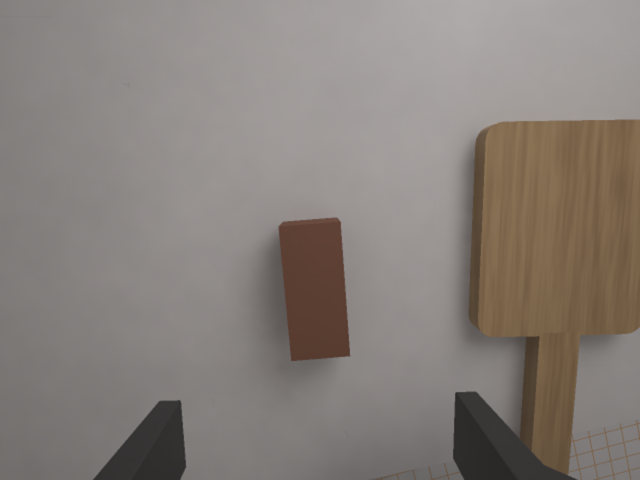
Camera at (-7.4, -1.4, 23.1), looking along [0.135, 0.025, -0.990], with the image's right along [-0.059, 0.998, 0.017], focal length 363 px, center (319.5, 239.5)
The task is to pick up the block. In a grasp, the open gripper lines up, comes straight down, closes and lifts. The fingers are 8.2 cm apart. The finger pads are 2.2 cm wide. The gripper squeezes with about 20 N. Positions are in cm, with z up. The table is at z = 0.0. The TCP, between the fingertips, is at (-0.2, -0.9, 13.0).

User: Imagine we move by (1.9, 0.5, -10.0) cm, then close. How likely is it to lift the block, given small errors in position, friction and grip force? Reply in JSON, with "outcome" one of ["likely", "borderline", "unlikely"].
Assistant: {"outcome": "borderline"}

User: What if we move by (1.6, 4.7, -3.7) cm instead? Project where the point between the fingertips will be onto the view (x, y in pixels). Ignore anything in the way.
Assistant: (429, 412)

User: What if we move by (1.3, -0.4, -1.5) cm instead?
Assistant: (304, 435)
